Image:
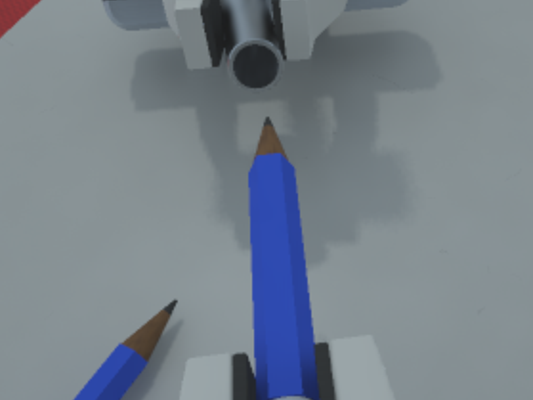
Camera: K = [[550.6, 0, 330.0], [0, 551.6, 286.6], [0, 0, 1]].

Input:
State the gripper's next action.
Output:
Swing the grasped pencil's tail end 4° right and 3° towards the camera, pivoting on its leading end. Then slide it straight in.
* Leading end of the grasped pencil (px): (267, 118)
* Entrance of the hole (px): (256, 67)
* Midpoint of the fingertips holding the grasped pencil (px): (286, 373)
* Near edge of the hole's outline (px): (251, 44)
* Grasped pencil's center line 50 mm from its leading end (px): (278, 266)
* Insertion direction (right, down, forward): [-0.18, -0.73, 0.65]
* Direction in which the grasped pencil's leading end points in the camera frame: [-0.11, -0.78, 0.62]
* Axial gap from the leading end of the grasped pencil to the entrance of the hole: 27.5 mm
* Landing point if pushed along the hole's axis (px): (257, 67)
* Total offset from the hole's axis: 0.4 mm
